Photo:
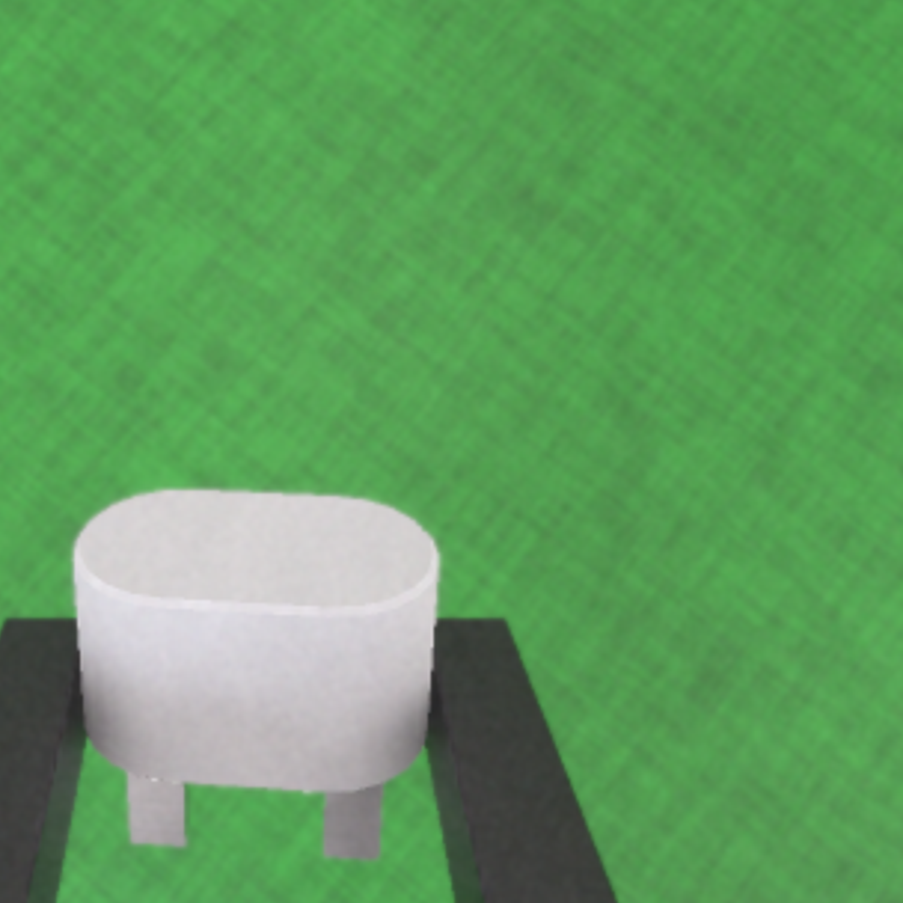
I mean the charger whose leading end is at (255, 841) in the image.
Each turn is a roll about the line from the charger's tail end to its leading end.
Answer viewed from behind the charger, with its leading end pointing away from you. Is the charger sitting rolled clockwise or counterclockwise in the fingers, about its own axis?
Clockwise
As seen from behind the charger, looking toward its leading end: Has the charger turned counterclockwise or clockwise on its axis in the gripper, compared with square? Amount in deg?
5.5° clockwise
